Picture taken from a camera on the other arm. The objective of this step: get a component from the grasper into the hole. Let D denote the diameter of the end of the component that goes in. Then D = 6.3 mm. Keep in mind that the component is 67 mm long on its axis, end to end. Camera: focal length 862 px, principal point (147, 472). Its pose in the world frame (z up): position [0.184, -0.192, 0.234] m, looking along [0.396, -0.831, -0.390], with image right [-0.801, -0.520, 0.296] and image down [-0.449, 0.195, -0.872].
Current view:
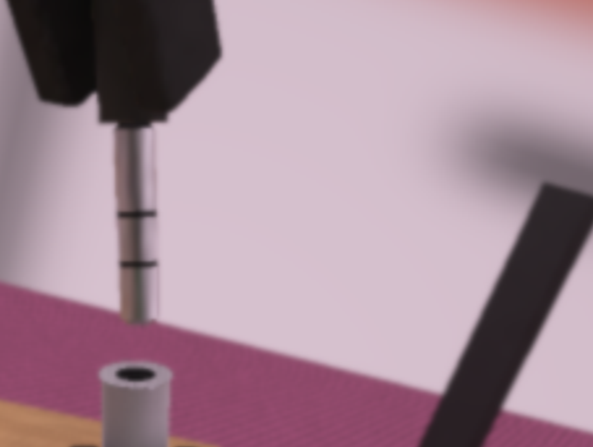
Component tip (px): (140, 323)
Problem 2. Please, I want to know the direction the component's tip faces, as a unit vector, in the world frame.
[-0.31, -0.11, -0.94]
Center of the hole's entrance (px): (135, 374)
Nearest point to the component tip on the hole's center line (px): (136, 319)
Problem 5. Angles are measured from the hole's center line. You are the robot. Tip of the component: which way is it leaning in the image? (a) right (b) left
a
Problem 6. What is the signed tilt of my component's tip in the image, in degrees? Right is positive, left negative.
2°
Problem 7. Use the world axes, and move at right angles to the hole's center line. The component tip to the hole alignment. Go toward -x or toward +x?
+x
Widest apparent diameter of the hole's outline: 41 px
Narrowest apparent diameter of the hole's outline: 15 px
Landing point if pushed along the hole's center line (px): (139, 378)
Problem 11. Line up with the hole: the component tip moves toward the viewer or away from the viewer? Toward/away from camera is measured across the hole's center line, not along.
Away
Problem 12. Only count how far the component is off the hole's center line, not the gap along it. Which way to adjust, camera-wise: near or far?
Far.
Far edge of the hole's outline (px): (135, 367)
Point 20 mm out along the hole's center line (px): (136, 255)
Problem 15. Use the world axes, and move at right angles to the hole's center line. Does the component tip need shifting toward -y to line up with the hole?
Yes
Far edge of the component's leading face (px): (140, 320)
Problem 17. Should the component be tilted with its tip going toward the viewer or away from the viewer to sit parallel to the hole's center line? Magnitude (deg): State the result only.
7 deg away
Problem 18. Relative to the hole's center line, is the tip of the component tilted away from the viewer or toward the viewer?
Toward
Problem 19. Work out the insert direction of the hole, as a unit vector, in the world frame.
[-0.21, -0.20, -0.96]
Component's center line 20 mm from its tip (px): (136, 193)
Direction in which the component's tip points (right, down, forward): [0.03, 0.94, 0.34]
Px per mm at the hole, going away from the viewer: 2.1
